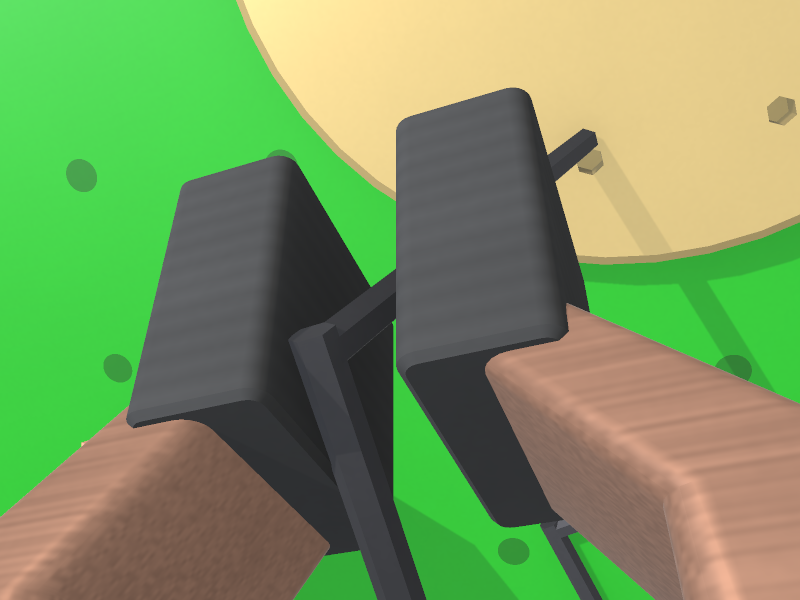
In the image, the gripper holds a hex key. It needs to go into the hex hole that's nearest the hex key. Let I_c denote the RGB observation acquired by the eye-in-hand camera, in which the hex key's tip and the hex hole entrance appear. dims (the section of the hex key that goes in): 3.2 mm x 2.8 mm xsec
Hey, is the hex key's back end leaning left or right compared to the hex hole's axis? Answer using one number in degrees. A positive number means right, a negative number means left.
-16.4

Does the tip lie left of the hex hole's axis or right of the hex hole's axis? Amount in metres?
0.0007 m left

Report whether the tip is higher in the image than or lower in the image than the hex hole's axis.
Higher

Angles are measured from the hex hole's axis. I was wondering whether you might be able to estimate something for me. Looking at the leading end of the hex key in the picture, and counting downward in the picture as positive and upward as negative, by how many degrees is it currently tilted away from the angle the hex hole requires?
-4.6°

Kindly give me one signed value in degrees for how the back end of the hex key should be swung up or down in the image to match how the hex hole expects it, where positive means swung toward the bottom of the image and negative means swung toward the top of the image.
-4.6°
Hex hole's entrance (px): (589, 161)
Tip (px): (586, 140)
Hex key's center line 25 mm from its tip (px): (524, 190)
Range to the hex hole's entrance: 11.2 cm
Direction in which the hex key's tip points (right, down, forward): [0.45, -0.36, 0.82]

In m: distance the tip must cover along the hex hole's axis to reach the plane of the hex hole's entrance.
Can't tell exactly from nearly end-on: roughly 0.0000 to 0.0030 m. A side view would help.
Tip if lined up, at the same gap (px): (589, 162)
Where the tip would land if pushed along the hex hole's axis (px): (586, 139)
